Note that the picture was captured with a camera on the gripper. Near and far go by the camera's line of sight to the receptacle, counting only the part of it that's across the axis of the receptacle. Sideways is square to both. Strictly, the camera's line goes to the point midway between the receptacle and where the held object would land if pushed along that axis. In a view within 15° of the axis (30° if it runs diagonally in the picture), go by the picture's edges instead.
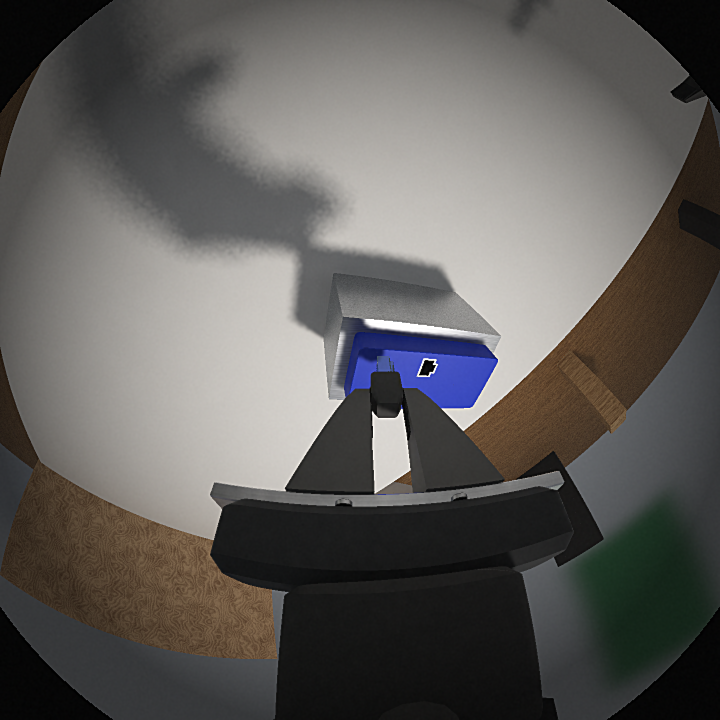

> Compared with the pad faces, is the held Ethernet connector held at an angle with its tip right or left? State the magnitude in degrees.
0°
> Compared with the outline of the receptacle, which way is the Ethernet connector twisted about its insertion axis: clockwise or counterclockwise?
It's twisted counterclockwise.
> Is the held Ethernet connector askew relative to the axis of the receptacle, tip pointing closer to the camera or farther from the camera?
farther
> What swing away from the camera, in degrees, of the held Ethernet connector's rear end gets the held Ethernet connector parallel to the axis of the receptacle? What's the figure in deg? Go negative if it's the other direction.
+5
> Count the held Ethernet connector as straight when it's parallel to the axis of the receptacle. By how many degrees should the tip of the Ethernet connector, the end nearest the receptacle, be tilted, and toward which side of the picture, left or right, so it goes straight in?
7° to the left
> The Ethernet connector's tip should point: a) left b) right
a
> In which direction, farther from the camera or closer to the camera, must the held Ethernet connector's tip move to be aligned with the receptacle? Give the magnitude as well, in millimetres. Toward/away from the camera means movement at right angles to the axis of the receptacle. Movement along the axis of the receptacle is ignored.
farther, 23.8 mm
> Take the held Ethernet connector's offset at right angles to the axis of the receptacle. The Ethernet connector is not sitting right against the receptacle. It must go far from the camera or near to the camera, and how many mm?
Far from the camera, by 23.8 mm.
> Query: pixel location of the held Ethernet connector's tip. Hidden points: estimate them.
[382, 364]
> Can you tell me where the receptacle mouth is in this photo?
[426, 368]
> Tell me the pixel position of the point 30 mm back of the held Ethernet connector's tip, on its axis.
[386, 403]
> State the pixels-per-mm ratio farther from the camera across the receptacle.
1.2
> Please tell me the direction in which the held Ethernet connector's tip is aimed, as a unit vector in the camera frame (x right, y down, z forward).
[0.00, -0.58, 0.82]
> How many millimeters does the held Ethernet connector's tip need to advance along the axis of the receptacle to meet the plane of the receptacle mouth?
7.4 mm
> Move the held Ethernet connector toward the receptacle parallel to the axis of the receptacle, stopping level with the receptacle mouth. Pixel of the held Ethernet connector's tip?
[379, 356]
